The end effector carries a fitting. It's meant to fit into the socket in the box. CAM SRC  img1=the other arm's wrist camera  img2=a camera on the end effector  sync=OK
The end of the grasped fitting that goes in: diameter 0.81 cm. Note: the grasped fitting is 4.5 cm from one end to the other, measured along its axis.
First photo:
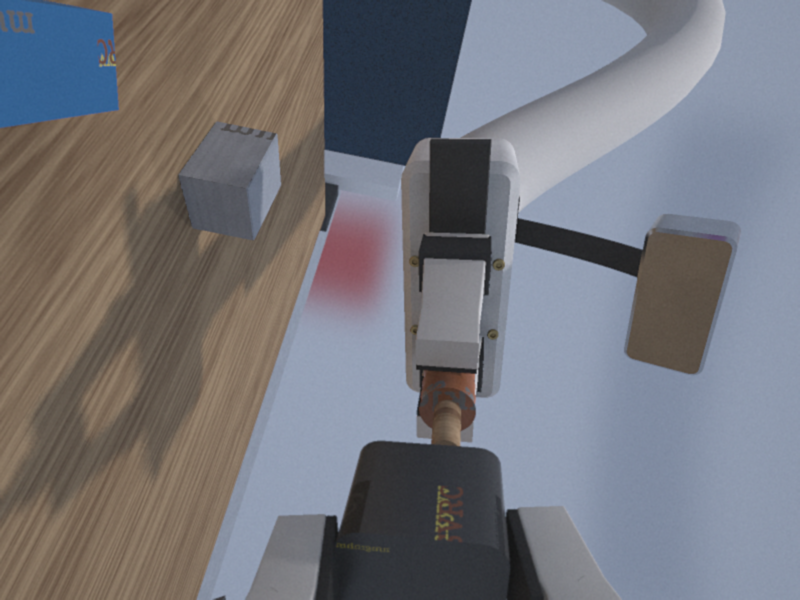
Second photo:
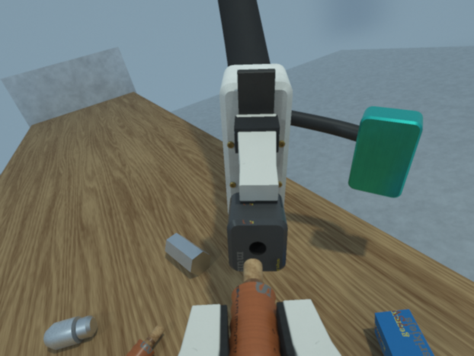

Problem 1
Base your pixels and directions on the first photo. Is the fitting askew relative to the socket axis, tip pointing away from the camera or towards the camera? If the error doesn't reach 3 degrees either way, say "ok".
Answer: ok
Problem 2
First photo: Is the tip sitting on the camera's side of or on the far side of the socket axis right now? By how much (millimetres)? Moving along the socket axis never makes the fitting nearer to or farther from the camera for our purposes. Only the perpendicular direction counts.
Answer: far side, 2 mm
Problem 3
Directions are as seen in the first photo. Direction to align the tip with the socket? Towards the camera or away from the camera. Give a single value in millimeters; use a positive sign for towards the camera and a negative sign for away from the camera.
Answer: 2
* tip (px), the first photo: (445, 451)
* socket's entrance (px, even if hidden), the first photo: (431, 483)
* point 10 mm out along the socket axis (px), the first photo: (434, 454)
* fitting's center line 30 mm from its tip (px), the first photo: (448, 386)
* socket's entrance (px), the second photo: (257, 248)
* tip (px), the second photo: (252, 265)
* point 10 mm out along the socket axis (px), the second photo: (258, 263)
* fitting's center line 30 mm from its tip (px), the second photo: (254, 327)
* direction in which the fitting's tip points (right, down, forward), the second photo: [0.04, -0.46, 0.89]
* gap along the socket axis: 14 mm
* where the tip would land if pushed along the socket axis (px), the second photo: (252, 243)
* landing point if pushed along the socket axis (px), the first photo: (443, 491)
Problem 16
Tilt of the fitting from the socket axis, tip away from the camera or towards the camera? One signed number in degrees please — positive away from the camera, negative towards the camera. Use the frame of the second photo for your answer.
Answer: 0
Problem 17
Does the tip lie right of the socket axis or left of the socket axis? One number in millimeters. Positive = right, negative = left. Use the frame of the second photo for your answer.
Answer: -2
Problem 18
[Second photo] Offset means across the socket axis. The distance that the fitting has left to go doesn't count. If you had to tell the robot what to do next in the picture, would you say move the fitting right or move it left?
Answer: I'd say move it right.
